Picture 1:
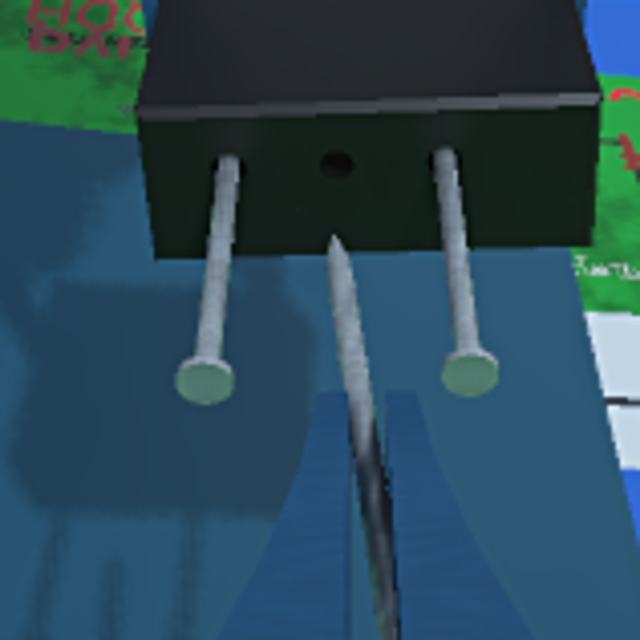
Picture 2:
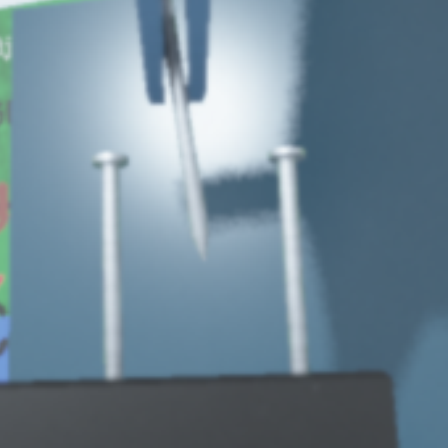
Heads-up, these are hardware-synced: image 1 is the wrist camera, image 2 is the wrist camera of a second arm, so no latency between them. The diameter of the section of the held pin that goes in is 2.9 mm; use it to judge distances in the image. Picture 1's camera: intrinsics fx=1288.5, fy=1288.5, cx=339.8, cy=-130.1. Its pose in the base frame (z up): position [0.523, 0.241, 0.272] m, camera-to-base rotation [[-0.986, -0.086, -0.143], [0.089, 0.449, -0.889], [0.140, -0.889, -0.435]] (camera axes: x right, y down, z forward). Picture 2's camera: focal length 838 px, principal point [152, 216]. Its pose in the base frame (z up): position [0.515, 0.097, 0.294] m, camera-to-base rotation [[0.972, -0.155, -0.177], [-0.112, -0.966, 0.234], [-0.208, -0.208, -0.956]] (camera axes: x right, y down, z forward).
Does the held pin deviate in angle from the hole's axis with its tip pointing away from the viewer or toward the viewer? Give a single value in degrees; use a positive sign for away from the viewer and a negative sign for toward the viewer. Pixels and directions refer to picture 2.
0
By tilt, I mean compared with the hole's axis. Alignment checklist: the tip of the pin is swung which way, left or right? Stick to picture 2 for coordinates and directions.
right
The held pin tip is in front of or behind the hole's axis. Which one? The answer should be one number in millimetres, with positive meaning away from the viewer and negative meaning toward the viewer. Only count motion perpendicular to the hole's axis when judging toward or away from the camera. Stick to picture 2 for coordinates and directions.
-3.7
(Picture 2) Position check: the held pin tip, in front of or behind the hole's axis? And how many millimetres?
In front, 3.7 mm
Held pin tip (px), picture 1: [334, 236]
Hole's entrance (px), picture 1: [336, 165]
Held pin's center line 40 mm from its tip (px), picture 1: [378, 528]
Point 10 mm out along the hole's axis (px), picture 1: [336, 215]
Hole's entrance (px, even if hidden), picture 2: [206, 377]
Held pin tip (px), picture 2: [204, 261]
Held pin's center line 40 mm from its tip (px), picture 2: [169, 31]
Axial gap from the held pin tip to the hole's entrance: 18.0 mm
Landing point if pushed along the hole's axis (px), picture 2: [209, 376]
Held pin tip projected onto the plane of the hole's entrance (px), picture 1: [334, 143]
